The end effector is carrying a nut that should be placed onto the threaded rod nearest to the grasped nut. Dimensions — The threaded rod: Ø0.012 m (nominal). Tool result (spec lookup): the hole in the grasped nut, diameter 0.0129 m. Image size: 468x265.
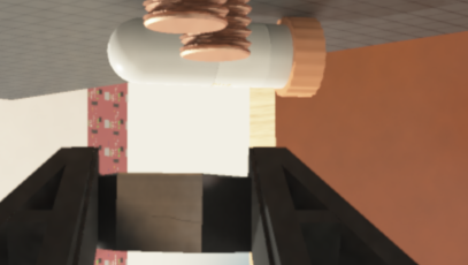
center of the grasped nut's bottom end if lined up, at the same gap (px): (186, 176)
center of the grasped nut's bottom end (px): (174, 176)
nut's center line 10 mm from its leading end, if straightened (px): (174, 249)
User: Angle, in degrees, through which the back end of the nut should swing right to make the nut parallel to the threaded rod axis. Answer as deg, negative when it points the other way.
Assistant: +1.2
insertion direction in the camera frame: [0.00, -1.00, 0.03]
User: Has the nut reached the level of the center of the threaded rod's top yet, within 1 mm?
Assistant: no
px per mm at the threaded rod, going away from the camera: 1.4
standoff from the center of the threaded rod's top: 20.7 mm
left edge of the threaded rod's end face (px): (144, 26)
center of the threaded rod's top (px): (185, 26)
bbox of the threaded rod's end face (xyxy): [144, 17, 227, 33]
